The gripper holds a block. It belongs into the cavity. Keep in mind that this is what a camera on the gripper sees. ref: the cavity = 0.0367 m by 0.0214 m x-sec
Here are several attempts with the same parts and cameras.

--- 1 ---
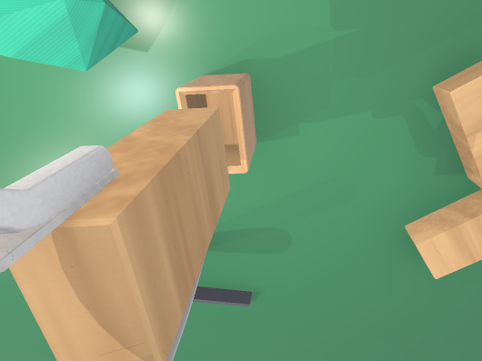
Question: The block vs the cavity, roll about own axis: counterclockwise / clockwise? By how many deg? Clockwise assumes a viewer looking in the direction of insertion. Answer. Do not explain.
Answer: 0.0°
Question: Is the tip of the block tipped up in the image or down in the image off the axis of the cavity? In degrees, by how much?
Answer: 0.0°

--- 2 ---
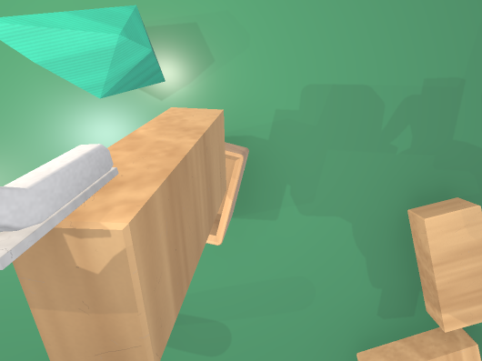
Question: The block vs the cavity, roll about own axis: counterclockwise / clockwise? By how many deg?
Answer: 13.0° counterclockwise
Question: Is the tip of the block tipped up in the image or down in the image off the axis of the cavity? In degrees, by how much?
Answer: 17.6° up
